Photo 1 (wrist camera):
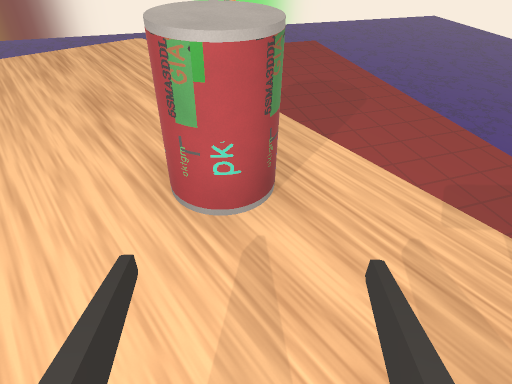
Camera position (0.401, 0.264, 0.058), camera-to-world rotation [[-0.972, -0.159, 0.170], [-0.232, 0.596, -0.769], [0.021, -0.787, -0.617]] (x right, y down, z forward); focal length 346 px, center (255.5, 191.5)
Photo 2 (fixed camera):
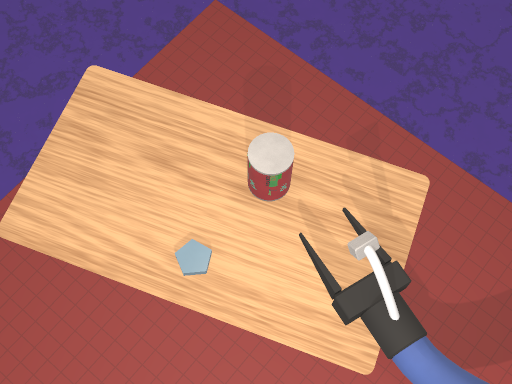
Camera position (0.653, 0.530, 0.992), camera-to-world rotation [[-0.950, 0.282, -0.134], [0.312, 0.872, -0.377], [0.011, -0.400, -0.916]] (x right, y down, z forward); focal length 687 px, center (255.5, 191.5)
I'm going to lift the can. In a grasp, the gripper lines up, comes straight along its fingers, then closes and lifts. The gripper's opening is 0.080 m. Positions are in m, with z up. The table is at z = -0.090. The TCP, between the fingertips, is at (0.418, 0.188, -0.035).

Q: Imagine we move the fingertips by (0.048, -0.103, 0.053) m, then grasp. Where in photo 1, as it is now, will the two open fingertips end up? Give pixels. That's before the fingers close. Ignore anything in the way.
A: (131, 20) and (289, 24)

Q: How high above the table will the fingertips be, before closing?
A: 0.108 m

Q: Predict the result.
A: It's held firmly, and lifts cleanly.

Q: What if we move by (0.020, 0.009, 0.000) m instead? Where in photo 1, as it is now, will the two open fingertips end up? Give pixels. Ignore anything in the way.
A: (67, 270) and (306, 275)

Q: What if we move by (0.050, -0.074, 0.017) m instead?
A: (112, 109) and (271, 112)

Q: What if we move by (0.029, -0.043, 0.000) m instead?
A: (125, 178) and (301, 182)

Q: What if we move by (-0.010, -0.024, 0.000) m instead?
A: (189, 220) and (392, 225)
